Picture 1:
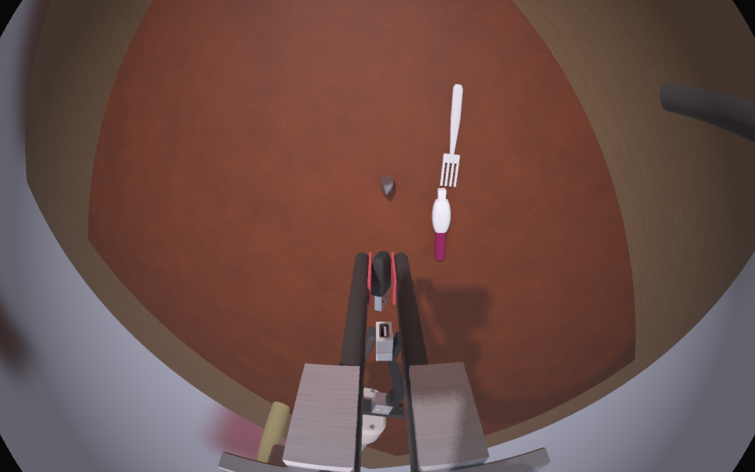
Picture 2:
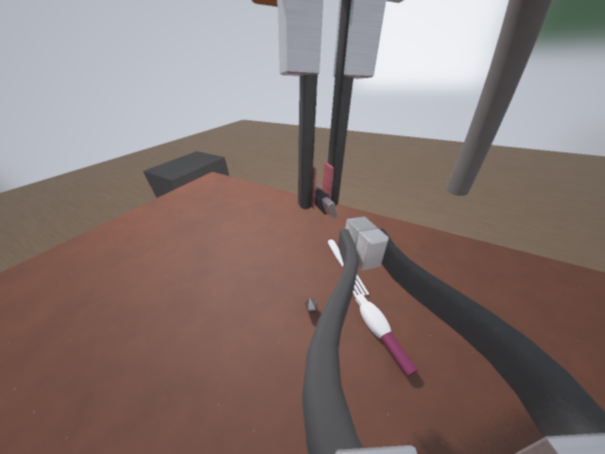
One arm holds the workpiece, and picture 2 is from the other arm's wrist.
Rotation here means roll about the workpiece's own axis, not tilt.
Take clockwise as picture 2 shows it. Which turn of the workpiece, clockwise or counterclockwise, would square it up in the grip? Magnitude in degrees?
22° clockwise
